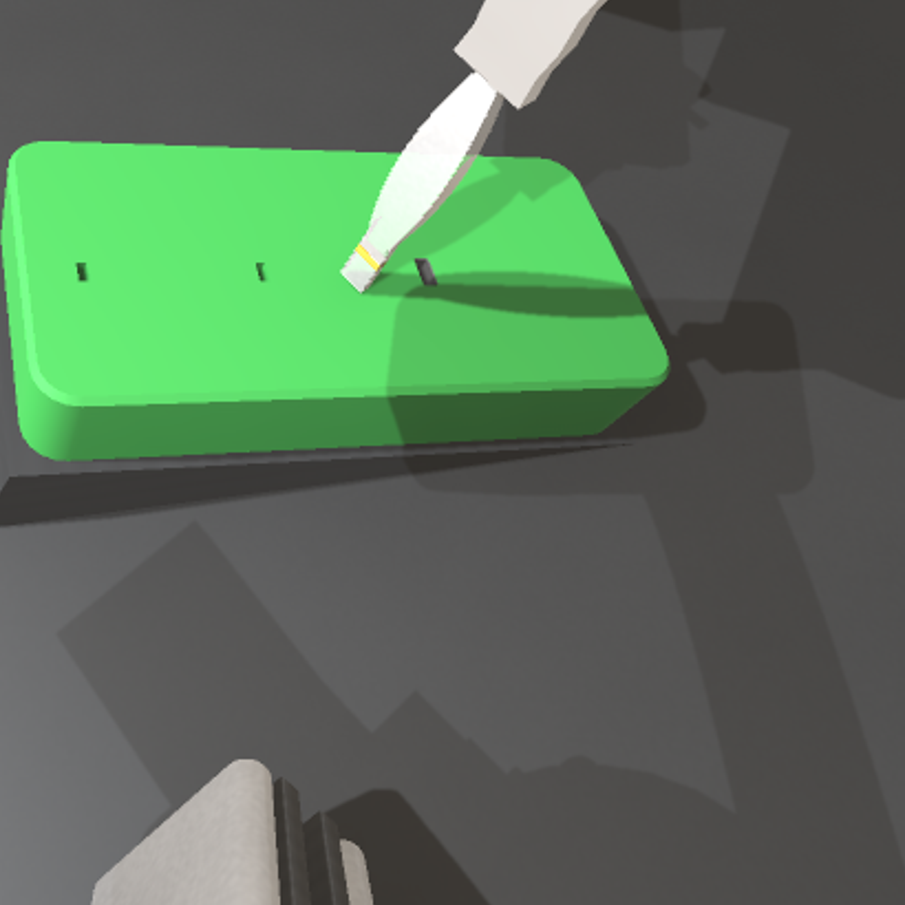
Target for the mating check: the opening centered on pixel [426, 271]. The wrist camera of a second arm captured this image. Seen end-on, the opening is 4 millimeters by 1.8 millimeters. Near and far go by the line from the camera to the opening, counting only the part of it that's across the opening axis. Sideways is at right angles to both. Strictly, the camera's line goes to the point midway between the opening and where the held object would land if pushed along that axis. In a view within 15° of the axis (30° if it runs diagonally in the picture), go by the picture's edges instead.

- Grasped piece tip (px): (353, 280)
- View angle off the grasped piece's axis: 42 degrees

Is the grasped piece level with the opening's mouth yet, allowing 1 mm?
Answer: Yes
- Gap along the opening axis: 0 mm
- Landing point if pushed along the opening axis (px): (353, 282)

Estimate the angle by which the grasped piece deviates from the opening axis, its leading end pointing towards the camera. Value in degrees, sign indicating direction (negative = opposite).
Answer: -3

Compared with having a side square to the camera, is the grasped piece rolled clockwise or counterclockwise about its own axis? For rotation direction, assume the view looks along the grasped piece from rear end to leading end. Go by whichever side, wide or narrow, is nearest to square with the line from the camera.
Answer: Clockwise

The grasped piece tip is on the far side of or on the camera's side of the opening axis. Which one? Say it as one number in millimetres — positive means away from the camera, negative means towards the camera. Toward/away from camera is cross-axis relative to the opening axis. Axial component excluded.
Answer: -8

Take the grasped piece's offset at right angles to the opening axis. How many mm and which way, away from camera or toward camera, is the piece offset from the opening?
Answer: 8 mm toward the camera.

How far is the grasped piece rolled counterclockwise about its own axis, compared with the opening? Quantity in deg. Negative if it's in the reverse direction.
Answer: 31

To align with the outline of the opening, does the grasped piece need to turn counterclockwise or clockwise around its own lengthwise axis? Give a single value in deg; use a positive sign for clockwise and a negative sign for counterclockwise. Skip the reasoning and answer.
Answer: 31

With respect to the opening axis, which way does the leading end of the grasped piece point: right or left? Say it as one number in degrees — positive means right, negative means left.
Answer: -2

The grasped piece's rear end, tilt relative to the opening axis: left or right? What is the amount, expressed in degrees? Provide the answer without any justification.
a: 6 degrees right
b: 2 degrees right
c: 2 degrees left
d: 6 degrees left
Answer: b
